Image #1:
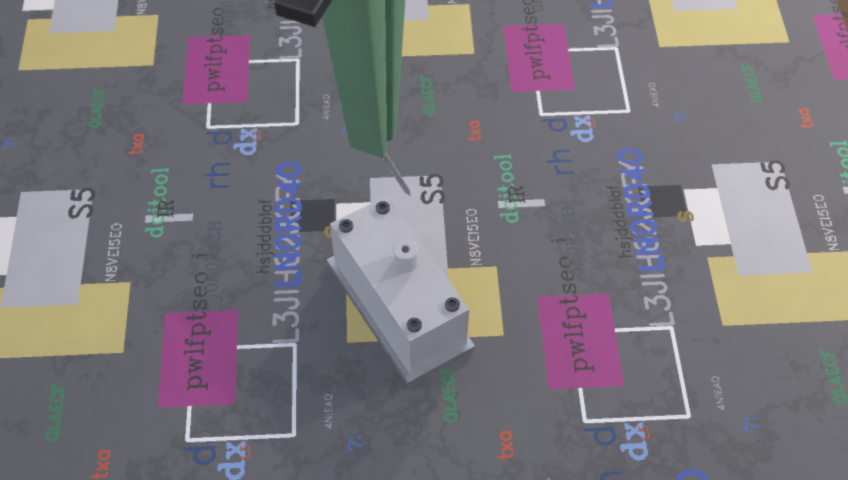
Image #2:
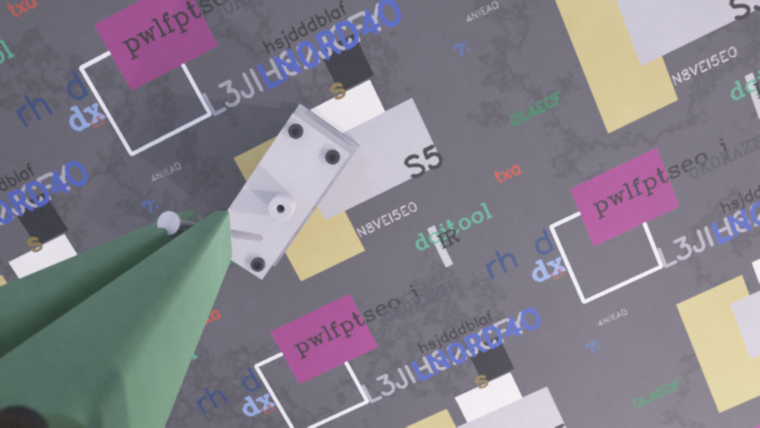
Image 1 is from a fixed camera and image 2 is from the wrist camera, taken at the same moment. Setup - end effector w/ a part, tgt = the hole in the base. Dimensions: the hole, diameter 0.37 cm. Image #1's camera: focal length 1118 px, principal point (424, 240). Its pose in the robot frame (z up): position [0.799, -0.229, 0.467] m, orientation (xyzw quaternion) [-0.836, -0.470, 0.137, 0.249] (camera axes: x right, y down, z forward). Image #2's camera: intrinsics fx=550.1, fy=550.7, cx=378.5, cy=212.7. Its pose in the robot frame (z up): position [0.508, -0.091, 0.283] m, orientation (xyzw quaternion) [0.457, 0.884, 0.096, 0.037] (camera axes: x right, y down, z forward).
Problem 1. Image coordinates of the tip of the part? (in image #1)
(410, 195)
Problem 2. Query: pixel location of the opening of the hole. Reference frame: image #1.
(405, 248)
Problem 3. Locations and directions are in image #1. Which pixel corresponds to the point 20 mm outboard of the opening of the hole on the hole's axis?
(405, 223)
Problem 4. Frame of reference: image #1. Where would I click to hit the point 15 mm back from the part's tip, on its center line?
(397, 176)
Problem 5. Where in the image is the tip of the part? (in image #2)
(262, 238)
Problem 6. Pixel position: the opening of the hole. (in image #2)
(280, 209)
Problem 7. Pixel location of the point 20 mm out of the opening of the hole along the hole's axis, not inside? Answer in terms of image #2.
(272, 218)
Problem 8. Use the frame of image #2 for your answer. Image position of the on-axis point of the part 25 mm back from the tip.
(235, 234)
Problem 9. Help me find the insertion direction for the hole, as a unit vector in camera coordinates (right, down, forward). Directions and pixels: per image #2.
[-0.02, -0.20, 0.98]
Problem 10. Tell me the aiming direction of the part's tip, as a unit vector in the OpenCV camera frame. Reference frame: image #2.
[0.13, 0.10, 0.99]
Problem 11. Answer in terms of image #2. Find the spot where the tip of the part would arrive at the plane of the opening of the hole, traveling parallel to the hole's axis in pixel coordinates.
(280, 214)
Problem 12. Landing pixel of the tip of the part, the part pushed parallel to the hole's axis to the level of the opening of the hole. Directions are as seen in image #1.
(410, 250)
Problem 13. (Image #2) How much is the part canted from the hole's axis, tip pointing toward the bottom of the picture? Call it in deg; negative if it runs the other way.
17.5
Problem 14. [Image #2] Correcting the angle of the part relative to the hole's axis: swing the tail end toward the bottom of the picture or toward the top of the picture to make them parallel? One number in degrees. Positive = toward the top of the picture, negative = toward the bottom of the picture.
-17.5
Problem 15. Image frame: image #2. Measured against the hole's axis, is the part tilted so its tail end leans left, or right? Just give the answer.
left
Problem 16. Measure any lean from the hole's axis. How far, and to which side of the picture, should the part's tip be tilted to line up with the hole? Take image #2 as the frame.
8.9° to the left
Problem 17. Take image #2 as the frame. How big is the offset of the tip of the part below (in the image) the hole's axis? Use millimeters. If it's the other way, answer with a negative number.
2.4
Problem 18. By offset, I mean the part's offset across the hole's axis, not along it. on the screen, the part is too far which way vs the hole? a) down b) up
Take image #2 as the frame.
a
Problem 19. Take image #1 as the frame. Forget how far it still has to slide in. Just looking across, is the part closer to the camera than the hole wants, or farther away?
closer
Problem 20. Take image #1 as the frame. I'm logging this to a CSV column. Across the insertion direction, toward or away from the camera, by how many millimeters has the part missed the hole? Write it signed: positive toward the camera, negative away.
0.8
